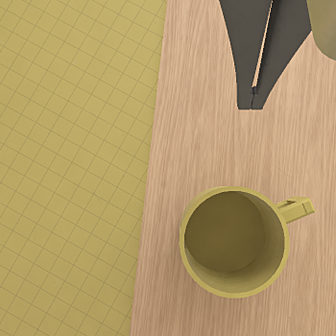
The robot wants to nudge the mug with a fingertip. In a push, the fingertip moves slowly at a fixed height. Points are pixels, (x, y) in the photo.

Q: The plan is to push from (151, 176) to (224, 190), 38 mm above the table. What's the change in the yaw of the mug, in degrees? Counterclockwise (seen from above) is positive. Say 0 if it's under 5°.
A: -16
